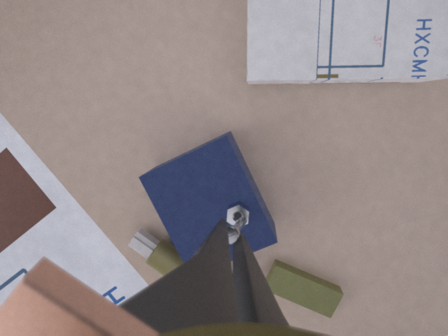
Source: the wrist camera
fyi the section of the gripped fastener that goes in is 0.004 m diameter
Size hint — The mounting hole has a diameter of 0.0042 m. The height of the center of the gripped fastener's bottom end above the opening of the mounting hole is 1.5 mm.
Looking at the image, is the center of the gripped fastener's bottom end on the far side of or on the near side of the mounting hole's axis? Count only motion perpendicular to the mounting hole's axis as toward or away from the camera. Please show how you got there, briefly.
Tip at [243, 220], mounting hole at [237, 216]
Gap along the axis ≈ 1.5 mm
Pushed straight in, it lands at [243, 219]
Its miss has a component of 2.0 px to the far side
Scale that way ≈ 1.87 px/mm
Offset = 2.0 / 1.87 = 1.1 mm
Final answer: Far side
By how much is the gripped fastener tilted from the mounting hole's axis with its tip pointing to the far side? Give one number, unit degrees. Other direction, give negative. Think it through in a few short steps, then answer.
Tip at [243, 220]
20 mm back along its center line: [234, 229]
If it were straight, that would be at [241, 235]
The difference has a component of 4.7 px to the near side
At about 2.12 px/mm, that's 4.7 / 2.12 = 2.2 mm
Its back end leans asin(2.2 / 20) = 6° that way, so its tip points to the far side
Final answer: 6
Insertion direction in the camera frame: [0.10, -0.19, 0.98]
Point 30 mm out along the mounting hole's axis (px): [234, 240]
